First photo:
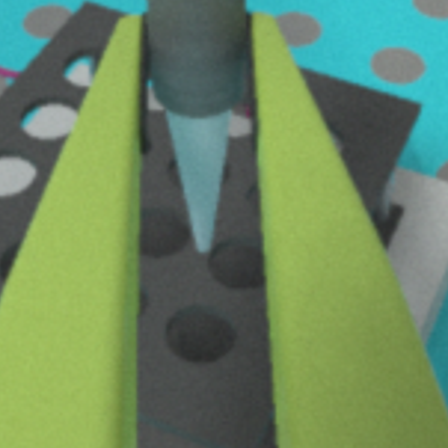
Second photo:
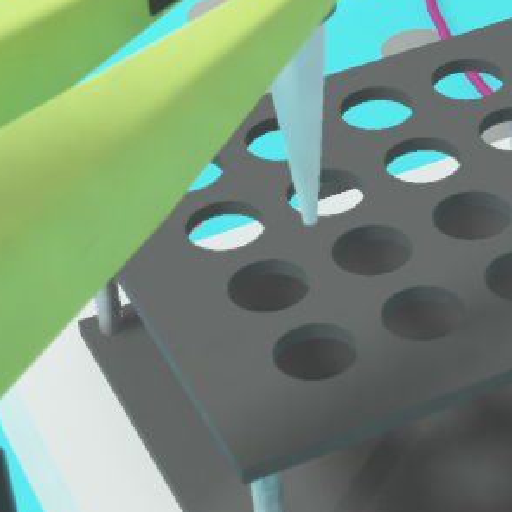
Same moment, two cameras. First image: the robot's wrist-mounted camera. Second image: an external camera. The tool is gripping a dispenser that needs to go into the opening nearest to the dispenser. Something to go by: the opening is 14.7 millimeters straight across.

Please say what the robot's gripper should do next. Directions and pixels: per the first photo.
Shift the dispenser 1.2 mm left. Then push it straight in.
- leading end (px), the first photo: [203, 247]
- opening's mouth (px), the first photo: [200, 333]
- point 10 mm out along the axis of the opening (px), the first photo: [199, 305]
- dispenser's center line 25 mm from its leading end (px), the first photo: [200, 153]
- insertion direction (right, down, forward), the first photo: [-0.03, 0.78, 0.63]
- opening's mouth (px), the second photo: [315, 351]
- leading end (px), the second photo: [310, 220]
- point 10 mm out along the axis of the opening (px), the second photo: [311, 305]
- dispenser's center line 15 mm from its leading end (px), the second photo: [302, 144]
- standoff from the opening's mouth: 27.9 mm
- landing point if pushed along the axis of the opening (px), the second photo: [323, 352]
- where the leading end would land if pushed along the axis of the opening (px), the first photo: [206, 331]
